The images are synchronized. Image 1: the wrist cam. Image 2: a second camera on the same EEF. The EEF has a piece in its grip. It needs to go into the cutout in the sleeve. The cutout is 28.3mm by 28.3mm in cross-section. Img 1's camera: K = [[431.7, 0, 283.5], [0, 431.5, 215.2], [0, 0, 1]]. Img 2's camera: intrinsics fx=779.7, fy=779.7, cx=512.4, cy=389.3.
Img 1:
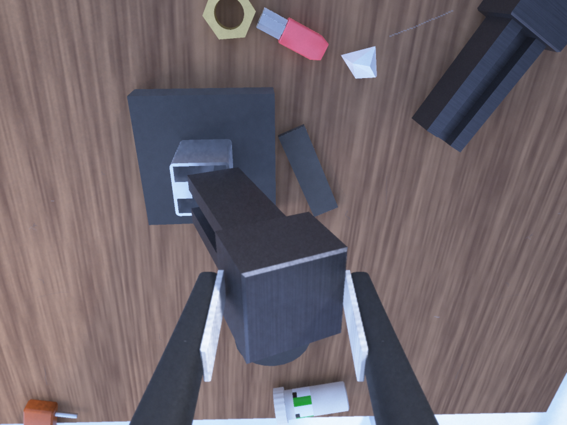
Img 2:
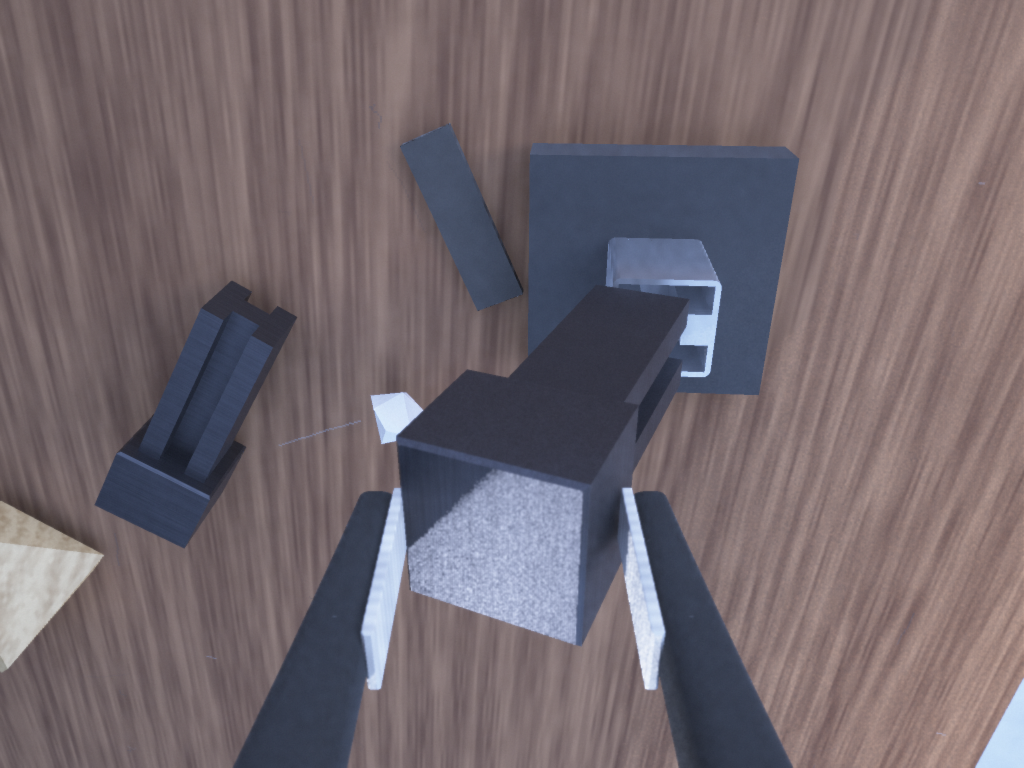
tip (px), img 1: x=215, y=194
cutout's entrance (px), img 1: x=201, y=189
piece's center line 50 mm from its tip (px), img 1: x=246, y=237
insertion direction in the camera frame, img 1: [-0.07, -0.47, 0.88]
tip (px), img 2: x=638, y=335
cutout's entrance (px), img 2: x=662, y=329
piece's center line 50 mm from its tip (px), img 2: x=581, y=414
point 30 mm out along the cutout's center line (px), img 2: x=673, y=374
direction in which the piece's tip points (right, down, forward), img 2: [0.41, -0.45, 0.80]
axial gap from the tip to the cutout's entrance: 6.1 mm
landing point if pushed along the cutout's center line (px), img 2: x=637, y=326
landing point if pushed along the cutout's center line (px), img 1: x=216, y=190
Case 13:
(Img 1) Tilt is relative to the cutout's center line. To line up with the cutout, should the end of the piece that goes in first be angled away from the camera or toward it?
toward
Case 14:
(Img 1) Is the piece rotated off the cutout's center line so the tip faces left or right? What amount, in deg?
left, 19°
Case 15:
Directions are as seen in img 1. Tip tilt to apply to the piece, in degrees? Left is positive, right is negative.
-19°
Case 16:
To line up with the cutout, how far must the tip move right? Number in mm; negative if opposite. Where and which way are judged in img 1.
-7.7
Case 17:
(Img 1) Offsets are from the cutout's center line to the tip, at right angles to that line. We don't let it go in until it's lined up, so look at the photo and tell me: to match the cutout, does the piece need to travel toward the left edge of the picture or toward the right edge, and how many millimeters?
Toward the left edge, 7.7 mm
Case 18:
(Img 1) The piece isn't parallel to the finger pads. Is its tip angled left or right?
left
